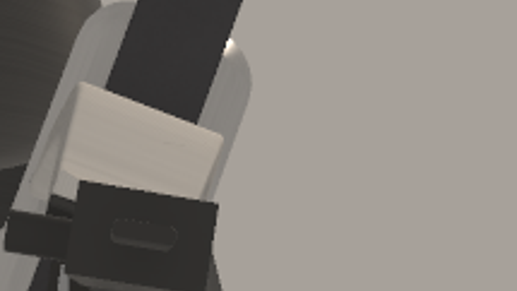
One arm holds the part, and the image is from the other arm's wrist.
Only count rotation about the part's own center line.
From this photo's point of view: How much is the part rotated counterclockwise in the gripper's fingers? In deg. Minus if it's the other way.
11
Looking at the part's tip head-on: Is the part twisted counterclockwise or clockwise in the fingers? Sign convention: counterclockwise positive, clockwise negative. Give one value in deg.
11
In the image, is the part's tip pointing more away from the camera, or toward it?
toward
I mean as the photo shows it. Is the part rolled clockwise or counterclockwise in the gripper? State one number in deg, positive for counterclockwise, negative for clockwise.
11
